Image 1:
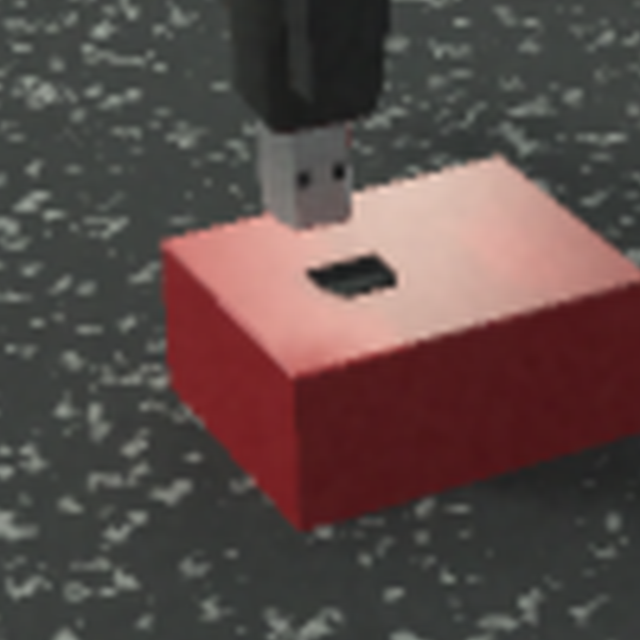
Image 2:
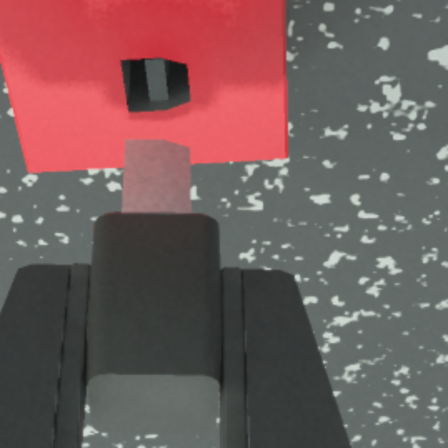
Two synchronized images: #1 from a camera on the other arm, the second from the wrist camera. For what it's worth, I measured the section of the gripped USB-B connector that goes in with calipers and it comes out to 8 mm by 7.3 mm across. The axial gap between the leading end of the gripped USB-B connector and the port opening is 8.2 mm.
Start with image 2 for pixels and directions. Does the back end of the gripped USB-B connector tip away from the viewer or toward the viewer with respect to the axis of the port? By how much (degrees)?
1° away

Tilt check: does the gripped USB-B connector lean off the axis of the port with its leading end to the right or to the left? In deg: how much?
0°

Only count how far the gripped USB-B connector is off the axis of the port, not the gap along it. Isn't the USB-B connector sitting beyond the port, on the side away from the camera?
Yes

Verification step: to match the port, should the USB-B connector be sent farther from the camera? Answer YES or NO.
NO

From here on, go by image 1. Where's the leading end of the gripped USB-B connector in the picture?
[312, 212]

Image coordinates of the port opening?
[355, 277]

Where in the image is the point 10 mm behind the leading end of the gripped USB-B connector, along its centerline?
[306, 120]

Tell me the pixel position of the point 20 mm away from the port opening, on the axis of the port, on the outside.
[349, 95]

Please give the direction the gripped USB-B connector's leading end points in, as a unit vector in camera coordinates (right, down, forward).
[0.04, 0.94, 0.33]

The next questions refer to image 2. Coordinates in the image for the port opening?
[156, 84]

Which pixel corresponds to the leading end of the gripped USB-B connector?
[157, 162]

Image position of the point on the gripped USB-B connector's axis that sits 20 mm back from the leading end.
[155, 306]

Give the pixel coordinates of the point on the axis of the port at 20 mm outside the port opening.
[153, 214]

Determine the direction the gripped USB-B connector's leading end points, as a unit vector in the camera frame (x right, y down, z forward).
[0.01, -0.73, 0.68]

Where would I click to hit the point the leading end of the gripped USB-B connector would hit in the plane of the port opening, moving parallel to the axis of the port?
[158, 112]

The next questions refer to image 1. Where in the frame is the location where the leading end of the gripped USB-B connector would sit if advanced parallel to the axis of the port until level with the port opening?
[315, 286]

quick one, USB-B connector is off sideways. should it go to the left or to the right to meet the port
to the right

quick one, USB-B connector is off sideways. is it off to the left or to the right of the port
to the left
